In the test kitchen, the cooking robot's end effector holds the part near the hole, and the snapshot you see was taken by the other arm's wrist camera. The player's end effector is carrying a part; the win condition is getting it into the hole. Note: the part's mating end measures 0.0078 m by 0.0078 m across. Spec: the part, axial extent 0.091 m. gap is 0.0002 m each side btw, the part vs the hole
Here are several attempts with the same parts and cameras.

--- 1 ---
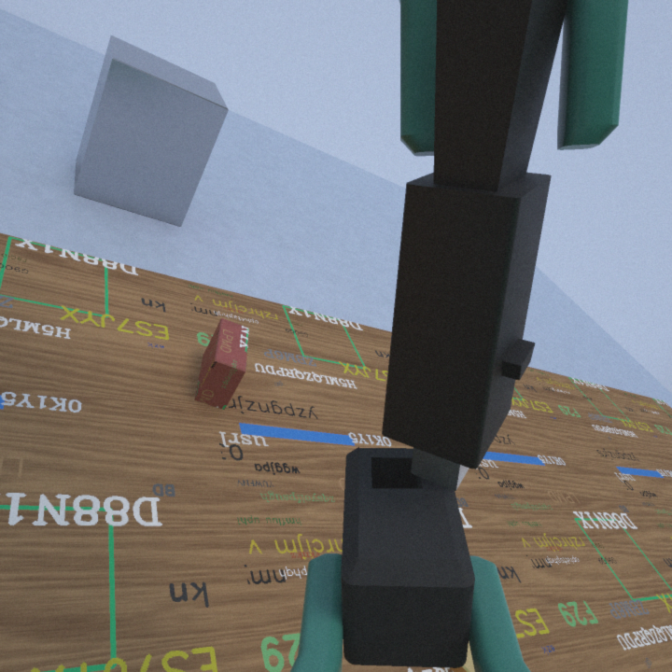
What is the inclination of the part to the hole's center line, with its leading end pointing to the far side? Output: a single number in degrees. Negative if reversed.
2.2
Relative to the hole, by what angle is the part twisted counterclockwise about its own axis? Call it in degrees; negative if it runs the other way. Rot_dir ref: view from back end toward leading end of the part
-28.6
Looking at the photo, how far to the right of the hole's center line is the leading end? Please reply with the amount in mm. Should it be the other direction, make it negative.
7.6
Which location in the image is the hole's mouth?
(395, 472)
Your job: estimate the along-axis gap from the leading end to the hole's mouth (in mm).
0.4

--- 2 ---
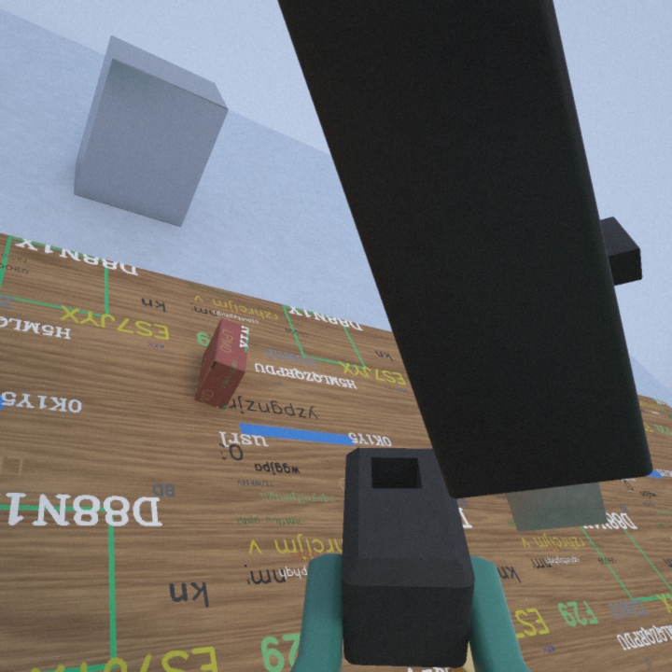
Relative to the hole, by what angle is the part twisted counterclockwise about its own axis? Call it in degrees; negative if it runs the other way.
-10.9
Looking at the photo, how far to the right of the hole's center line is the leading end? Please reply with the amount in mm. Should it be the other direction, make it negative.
19.5
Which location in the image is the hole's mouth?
(395, 472)
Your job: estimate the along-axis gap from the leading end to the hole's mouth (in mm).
21.7

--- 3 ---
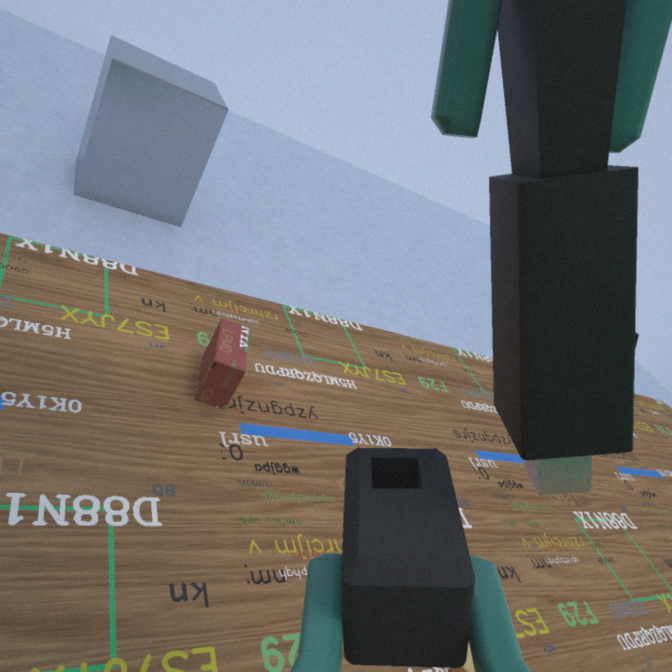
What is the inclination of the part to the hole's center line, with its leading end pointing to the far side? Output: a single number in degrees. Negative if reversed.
-3.8
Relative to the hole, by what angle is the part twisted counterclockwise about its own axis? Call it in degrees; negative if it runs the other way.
0.0
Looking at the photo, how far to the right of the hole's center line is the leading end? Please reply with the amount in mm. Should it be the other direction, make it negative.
25.3
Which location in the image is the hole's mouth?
(395, 472)
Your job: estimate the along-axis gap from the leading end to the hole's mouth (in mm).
0.9

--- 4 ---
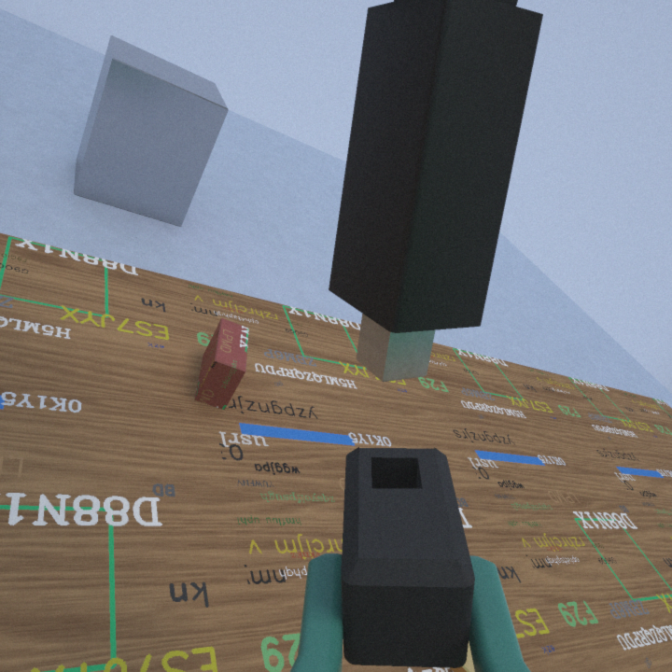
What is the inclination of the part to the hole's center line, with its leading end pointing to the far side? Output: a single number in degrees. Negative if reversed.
-3.8
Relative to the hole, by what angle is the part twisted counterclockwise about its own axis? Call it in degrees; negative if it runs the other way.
29.6
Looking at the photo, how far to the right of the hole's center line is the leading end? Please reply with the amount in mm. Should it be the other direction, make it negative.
-1.1
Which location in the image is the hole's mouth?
(395, 472)
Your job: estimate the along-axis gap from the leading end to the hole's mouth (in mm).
20.1

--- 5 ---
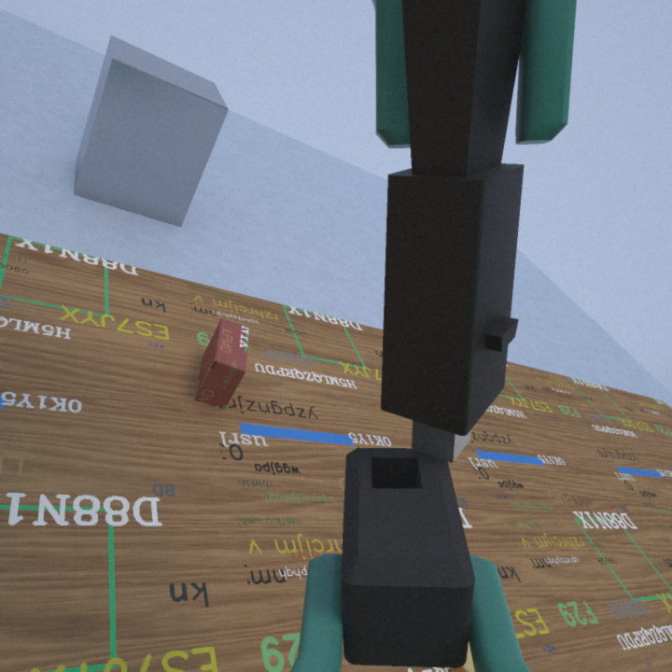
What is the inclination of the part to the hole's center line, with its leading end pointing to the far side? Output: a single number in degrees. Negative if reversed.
0.0
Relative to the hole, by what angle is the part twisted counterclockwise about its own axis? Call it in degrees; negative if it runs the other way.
-31.9
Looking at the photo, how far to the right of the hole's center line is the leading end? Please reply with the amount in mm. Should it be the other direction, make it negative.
7.6
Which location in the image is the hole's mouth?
(395, 472)
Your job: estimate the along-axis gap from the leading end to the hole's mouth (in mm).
0.5

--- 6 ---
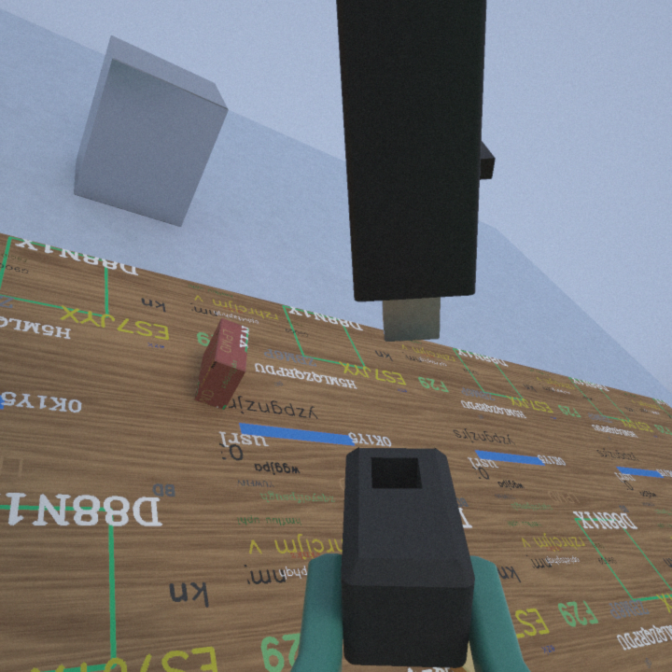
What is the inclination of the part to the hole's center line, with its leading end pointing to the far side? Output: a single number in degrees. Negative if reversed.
9.4
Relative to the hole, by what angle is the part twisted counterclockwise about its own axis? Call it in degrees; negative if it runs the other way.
0.0
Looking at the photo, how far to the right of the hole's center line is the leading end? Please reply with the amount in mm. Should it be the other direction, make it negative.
1.6
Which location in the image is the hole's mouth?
(395, 472)
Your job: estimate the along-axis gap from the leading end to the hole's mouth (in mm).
26.7

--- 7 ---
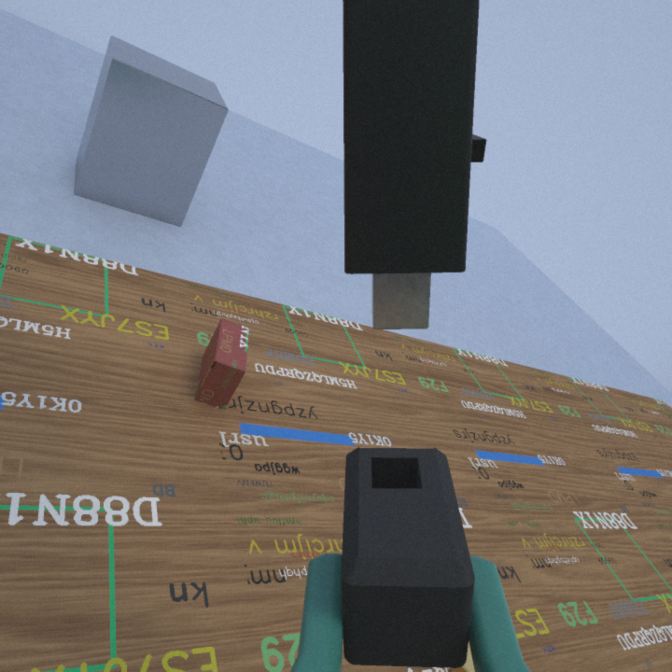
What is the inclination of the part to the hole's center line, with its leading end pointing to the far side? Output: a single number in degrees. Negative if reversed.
0.0
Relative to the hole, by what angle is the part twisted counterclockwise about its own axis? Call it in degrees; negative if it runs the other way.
0.0
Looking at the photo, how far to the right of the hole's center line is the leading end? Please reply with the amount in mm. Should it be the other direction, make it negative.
0.0
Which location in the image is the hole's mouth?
(395, 472)
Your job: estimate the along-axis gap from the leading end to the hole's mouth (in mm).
27.9
